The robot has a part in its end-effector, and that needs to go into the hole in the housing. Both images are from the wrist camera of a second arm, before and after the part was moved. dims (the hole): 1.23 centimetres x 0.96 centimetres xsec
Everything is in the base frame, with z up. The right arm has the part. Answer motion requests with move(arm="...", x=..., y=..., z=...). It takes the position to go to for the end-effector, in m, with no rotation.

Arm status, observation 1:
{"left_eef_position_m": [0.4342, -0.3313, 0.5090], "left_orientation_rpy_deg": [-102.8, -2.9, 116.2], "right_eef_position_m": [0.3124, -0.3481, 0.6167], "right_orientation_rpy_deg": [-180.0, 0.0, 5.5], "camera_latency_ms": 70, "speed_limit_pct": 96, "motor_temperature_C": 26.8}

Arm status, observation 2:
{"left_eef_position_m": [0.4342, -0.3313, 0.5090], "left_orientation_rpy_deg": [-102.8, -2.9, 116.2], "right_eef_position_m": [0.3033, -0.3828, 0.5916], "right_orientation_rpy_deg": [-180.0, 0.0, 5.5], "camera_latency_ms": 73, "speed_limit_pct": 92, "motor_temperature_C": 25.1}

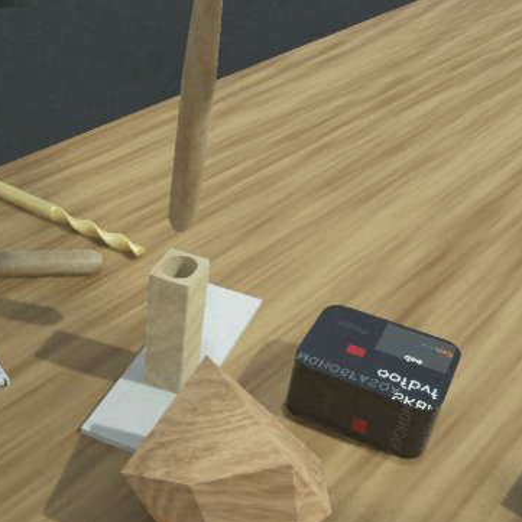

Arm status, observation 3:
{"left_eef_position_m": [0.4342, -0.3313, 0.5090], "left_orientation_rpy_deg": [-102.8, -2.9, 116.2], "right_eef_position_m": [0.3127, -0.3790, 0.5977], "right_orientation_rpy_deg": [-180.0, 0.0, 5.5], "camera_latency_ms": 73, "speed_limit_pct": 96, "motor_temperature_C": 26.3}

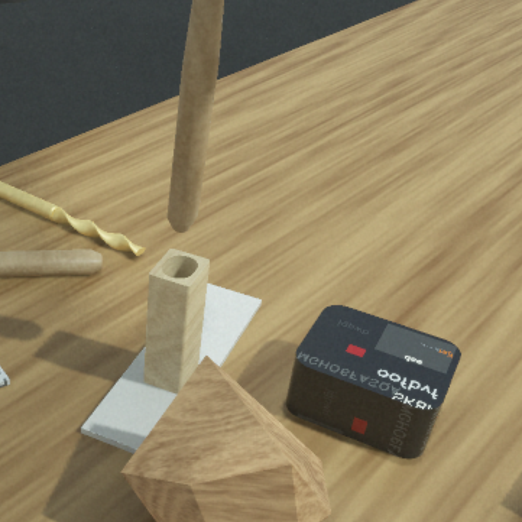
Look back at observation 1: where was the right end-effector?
[0.3124, -0.3481, 0.6167]
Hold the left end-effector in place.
move(arm="left", x=0.4342, y=-0.3313, z=0.5090)
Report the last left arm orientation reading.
[-102.8, -2.9, 116.2]
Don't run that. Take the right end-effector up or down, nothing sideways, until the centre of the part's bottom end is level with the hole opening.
move(arm="right", x=0.3127, y=-0.3790, z=0.5865)
